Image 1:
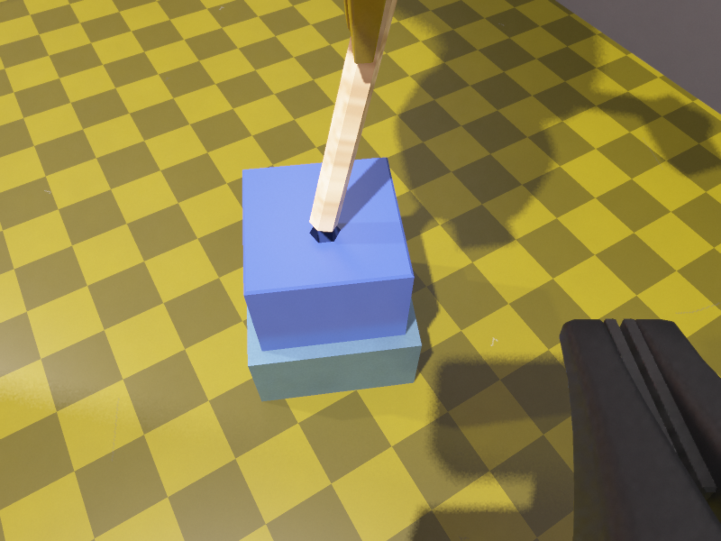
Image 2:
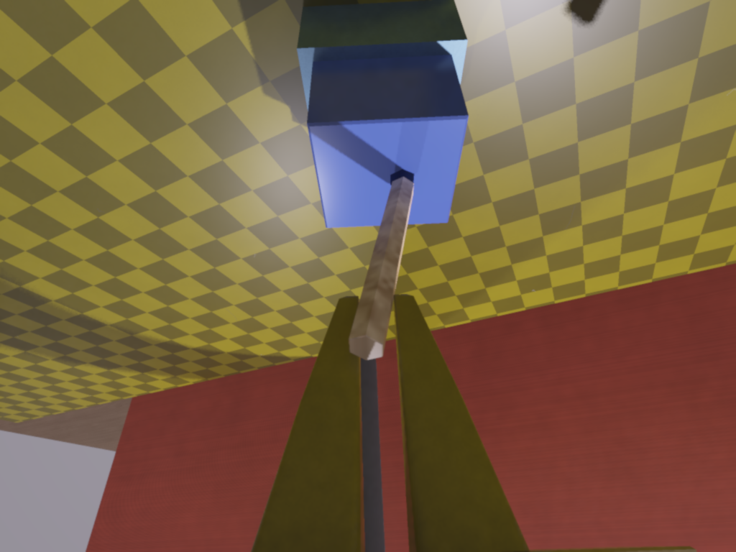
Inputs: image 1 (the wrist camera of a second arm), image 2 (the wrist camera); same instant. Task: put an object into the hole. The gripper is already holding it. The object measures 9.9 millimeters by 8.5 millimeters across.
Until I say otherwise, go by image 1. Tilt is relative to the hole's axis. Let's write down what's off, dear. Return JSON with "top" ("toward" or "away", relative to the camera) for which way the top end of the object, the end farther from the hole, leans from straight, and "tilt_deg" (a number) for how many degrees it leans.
{"top": "away", "tilt_deg": 12}

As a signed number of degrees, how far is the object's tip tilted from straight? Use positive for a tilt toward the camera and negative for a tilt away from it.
+12°

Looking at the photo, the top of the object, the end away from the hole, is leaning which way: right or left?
right
